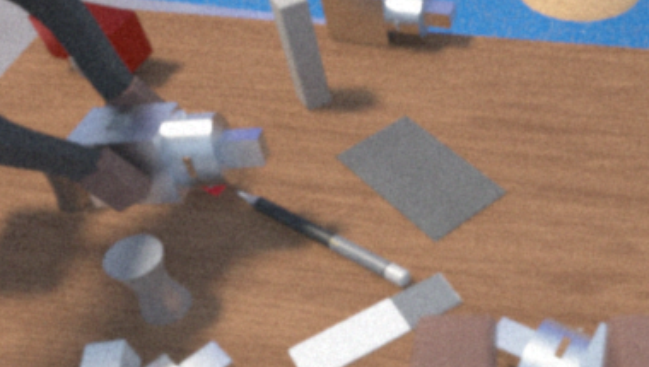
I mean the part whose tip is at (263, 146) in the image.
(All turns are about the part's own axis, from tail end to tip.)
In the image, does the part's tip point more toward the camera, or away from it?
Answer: Toward

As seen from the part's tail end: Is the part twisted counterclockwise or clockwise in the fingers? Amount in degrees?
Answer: 10 deg counterclockwise
